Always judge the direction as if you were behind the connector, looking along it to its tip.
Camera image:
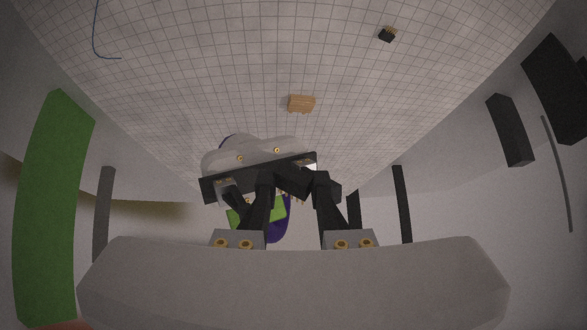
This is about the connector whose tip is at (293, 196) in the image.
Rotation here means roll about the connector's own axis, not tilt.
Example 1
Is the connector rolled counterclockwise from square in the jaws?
No
